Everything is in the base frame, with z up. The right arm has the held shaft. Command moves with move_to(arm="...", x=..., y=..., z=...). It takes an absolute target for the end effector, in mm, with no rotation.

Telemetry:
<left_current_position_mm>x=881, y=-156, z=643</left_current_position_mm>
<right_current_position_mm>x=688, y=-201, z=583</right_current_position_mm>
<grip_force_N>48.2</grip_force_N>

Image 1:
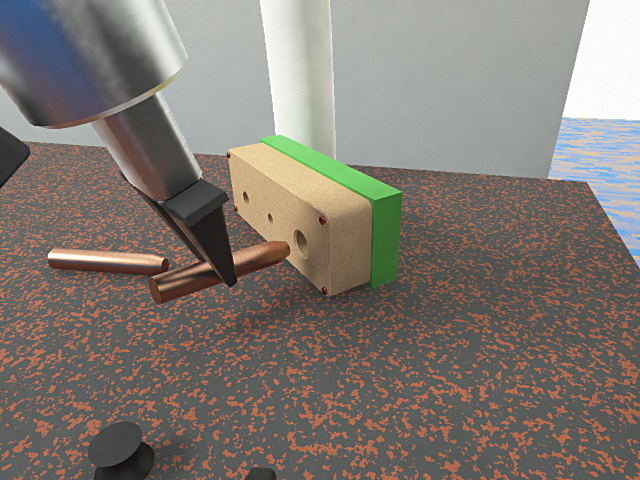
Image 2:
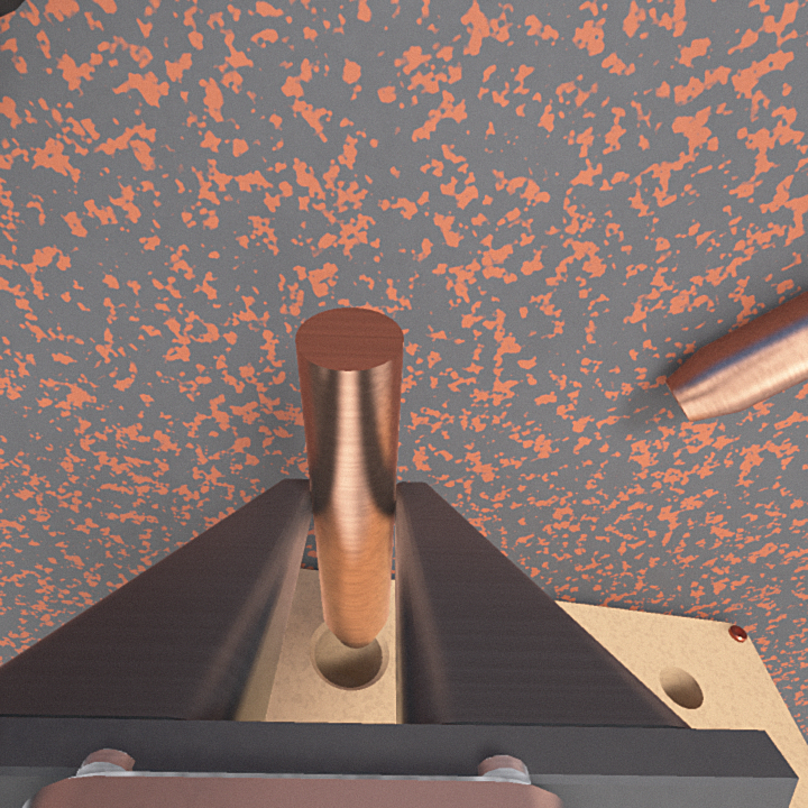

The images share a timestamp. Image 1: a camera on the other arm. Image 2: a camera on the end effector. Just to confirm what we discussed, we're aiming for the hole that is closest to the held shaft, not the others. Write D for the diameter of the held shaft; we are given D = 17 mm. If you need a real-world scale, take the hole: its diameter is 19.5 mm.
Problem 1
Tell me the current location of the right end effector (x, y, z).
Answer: x=688, y=-201, z=583
